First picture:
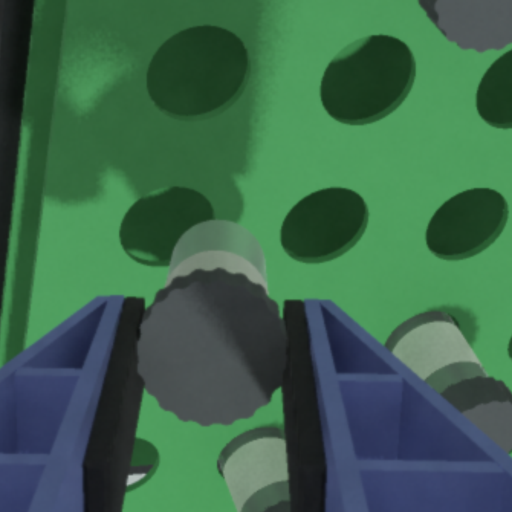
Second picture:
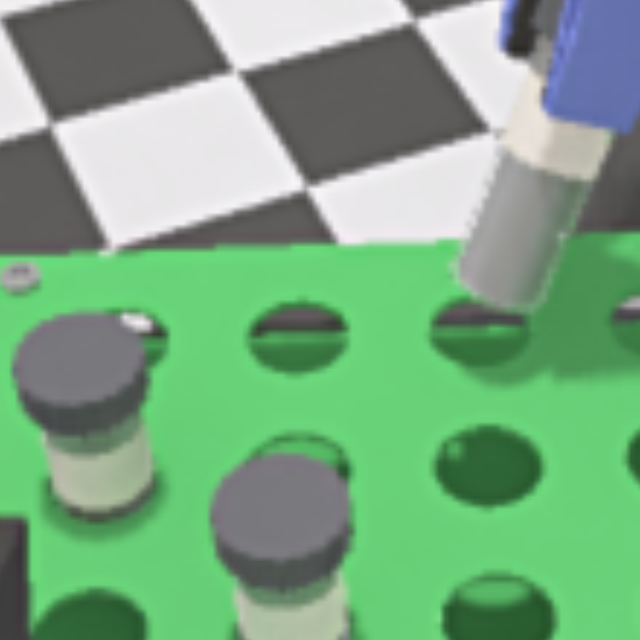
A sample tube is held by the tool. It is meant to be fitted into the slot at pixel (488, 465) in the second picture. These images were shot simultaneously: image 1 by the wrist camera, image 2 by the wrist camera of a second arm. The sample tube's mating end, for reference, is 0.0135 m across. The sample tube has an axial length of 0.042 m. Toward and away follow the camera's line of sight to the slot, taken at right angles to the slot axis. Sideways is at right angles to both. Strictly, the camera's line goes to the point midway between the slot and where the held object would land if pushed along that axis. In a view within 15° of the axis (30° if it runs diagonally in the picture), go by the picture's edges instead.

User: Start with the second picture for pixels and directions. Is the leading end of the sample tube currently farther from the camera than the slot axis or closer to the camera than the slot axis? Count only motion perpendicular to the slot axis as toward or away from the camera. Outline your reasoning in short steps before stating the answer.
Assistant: The second picture: leading end at (493, 292), slot at (488, 465)
The first picture: leading end at (218, 264), slot at (324, 226)
Let g be the gap along the axis, d the offset away from the second picture's camera, and s the offset to the right in the second picture
s ≈ 0.6 mm
In the second picture it looks 23.7 mm out along the axis: 0.66 g + 0.75 d = 23.7
In the first picture it looks -3.0 mm out along the axis: 0.68 g - 0.48 d - 0.55 s = -3.0
Solving: g = 11.3 mm, d = 21.6 mm
So: Farther
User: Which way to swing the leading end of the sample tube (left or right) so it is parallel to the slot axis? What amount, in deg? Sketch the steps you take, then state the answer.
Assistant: Leading end at (493, 292)
20 mm back along its center line: (546, 160)
If it were straight, that would be at (493, 180)
The difference has a component of 54.3 px right
At about 7.63 px/mm, that's 54.3 / 7.63 = 7.1 mm
Its tail end leans asin(7.1 / 20) = 21° that way, so its leading end points left
So: Right, 21 degrees
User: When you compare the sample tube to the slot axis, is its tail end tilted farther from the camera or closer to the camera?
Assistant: Farther
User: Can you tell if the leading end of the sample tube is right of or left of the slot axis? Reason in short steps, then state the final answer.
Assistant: Leading end at (493, 292), slot at (488, 465)
Gap along the axis ≈ 11.3 mm
Pushed straight in, it lands at (493, 351)
Its miss has a component of 4.5 px right
Scale that way ≈ 7.26 px/mm
Offset = 4.5 / 7.26 = 0.6 mm
So: Right
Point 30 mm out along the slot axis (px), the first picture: (398, 352)
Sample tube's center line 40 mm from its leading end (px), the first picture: (212, 348)
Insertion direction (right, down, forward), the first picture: [-0.29, -0.63, 0.72]
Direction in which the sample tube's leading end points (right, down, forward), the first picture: [0.00, -0.26, 0.96]
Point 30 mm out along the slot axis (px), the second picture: (488, 305)
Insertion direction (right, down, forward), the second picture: [0.03, 0.64, 0.77]
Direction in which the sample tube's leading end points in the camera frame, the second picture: [-0.34, 0.83, 0.44]
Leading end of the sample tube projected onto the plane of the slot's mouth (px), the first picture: (197, 218)
